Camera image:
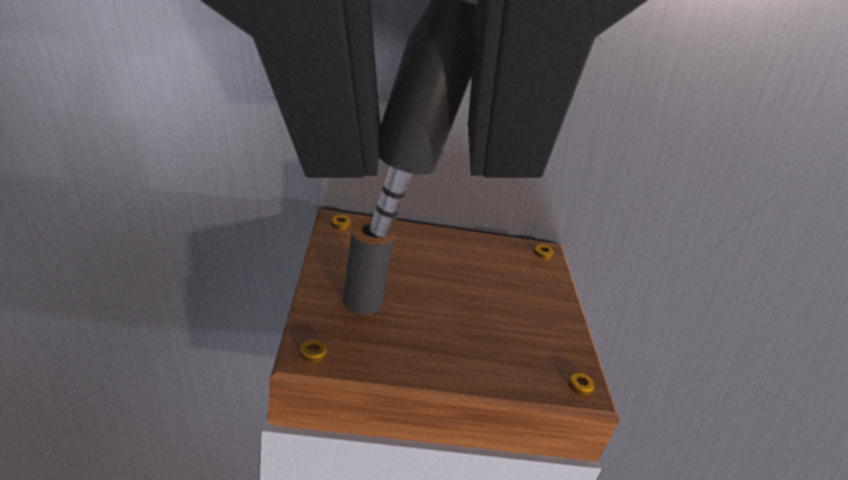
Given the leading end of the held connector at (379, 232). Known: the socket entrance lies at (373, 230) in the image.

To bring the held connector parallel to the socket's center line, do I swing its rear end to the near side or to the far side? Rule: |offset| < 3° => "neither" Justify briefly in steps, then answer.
If it were straight, the held connector would be seen about 56° from end-on
It's seen about 58° from end-on
Its rear end leans 58 - 56 = 2° to the far side, so its tip points to the near side
=> neither

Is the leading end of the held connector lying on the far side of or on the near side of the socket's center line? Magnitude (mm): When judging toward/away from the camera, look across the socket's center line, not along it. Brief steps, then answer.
Tip at (379, 232), socket at (373, 230)
Gap along the axis ≈ 0.3 mm
Pushed straight in, it lands at (378, 234)
Its miss has a component of 2.9 px to the near side
Scale that way ≈ 3.42 px/mm
Offset = 2.9 / 3.42 = 0.8 mm
=> 0.8 mm to the near side
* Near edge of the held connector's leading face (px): (378, 236)
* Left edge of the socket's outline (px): (361, 228)
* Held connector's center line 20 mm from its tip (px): (417, 120)
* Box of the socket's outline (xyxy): [361, 224, 385, 237]
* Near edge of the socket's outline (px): (372, 237)
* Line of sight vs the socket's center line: 57°
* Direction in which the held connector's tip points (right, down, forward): [-0.32, 0.80, 0.51]
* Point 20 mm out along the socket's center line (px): (390, 115)
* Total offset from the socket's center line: 1.3 mm
